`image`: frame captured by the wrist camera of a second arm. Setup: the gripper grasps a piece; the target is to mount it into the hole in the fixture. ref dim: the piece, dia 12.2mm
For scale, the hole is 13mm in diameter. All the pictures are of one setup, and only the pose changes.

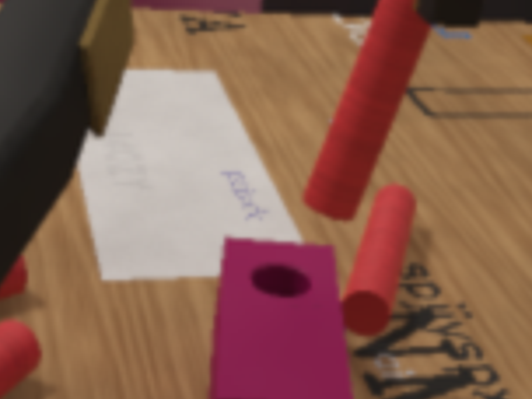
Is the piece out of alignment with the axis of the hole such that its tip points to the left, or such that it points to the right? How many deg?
13° left
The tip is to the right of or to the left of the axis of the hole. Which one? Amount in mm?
7.7 mm right
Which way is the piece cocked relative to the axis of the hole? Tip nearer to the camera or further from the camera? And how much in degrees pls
4° nearer
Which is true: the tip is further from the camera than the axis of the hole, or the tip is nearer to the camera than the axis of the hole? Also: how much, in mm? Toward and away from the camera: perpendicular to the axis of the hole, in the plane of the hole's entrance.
2.3 mm further
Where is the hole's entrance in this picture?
[281, 279]
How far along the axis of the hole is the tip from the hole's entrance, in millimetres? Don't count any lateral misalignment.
17.2 mm

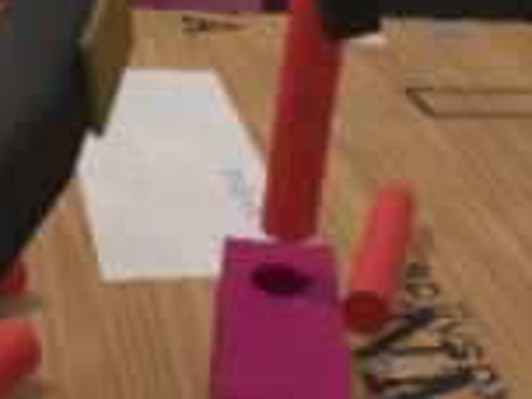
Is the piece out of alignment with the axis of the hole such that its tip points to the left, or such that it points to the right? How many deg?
0°
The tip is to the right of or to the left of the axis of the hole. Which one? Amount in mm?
0.2 mm left
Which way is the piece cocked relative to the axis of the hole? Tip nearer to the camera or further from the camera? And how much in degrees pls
0°
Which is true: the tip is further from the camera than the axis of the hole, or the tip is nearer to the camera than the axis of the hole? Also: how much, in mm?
0.1 mm further
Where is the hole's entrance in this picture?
[281, 279]
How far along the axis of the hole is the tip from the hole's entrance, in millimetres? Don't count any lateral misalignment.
12.0 mm

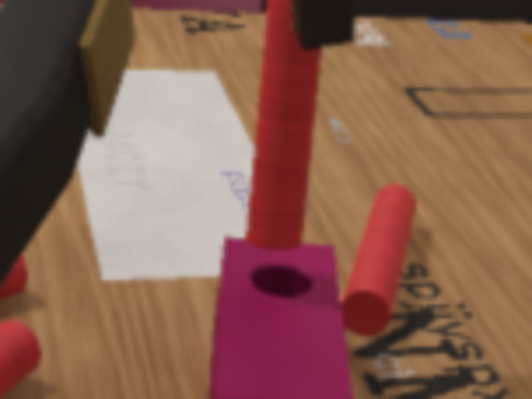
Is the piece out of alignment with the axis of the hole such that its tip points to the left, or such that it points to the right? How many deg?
2° right
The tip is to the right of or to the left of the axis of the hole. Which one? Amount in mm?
2.8 mm left
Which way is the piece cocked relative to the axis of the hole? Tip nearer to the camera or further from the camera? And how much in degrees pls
7° nearer
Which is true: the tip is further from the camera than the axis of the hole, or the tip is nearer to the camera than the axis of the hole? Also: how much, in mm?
0.6 mm nearer
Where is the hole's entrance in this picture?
[281, 279]
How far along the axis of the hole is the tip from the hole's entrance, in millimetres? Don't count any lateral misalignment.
9.4 mm

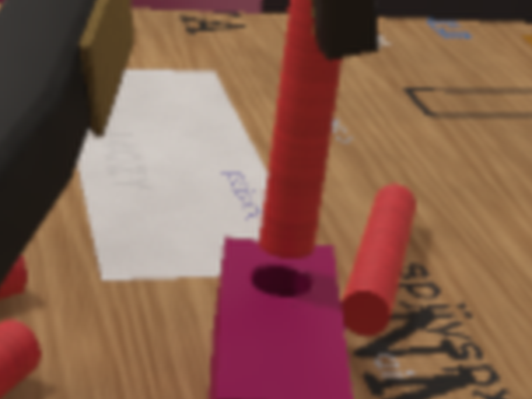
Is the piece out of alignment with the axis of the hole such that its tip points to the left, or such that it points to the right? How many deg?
0°
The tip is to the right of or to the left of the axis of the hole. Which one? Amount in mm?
0.0 mm
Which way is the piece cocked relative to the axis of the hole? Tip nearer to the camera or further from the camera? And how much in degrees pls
0°
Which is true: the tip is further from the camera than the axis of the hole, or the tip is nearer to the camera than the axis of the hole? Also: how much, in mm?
0.0 mm
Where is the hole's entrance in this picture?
[281, 279]
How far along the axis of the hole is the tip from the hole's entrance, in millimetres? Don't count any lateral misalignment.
8.3 mm

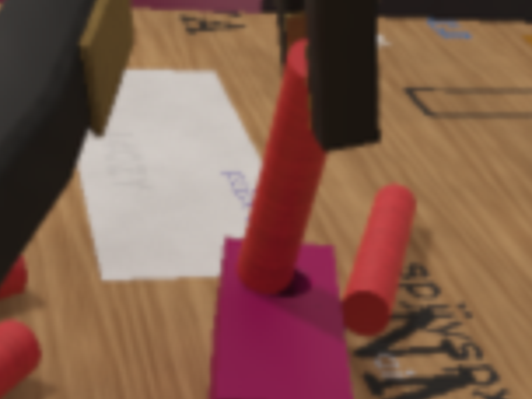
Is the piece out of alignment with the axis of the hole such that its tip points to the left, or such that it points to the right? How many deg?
5° left
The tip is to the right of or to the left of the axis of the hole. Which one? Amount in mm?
3.9 mm left
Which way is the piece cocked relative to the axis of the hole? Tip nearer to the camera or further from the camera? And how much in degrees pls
21° further
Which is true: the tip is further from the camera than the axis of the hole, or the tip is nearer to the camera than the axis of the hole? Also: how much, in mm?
1.4 mm nearer
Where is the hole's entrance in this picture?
[281, 279]
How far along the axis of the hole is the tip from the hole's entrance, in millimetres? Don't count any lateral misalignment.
2.4 mm

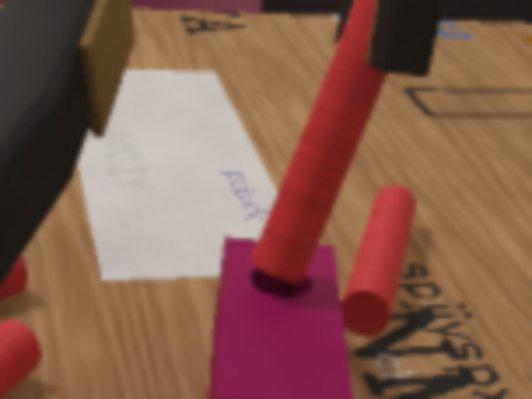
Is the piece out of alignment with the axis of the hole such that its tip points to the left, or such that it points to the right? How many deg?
14° left
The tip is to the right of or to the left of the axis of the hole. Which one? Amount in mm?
1.2 mm left
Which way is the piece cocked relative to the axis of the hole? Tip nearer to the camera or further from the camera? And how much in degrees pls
14° nearer
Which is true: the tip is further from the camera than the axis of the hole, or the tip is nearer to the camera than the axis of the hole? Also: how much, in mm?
3.1 mm nearer
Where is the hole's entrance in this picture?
[281, 279]
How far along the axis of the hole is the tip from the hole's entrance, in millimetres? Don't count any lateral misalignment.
4.1 mm

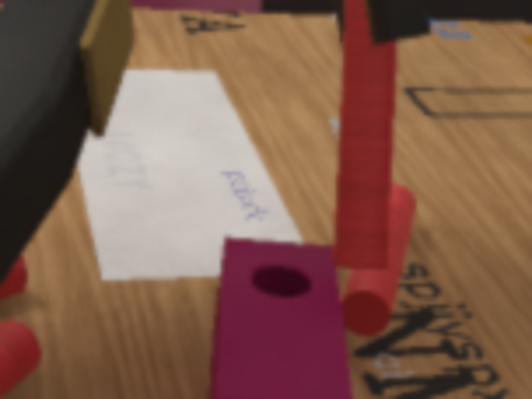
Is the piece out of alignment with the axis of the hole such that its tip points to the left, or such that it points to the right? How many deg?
6° right
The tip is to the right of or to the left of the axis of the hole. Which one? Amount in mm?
16.3 mm right
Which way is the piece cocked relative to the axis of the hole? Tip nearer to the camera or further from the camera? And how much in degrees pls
24° nearer
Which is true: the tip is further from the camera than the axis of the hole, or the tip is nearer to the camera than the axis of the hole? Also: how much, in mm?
4.3 mm further
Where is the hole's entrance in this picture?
[281, 279]
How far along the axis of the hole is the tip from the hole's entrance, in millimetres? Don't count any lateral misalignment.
3.2 mm

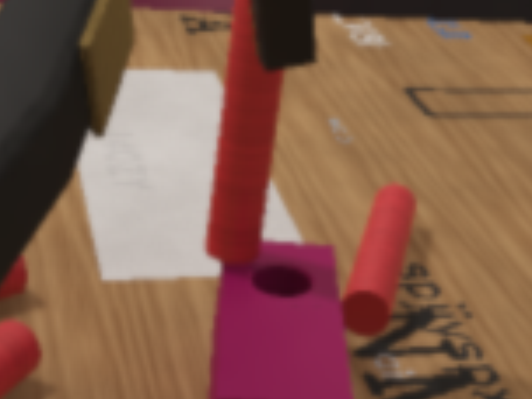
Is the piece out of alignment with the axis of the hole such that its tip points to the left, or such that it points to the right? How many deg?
0°
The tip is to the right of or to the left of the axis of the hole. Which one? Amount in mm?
11.4 mm left
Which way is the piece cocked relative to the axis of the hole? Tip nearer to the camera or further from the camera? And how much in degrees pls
0°
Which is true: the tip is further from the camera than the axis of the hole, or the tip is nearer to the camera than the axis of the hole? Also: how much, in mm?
6.2 mm further
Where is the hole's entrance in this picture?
[281, 279]
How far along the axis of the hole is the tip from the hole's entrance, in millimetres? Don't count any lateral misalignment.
2.1 mm
